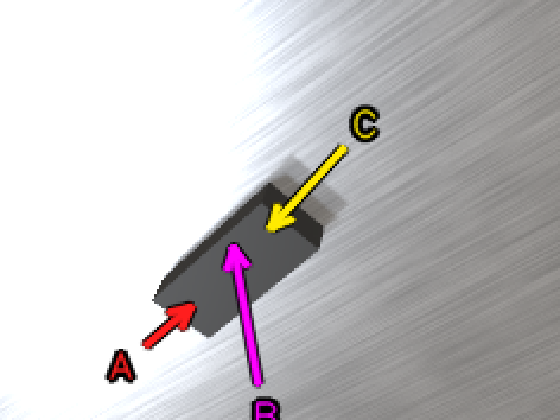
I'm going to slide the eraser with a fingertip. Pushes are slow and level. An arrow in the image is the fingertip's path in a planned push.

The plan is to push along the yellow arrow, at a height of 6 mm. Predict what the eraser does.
It slides along with almost no turn.
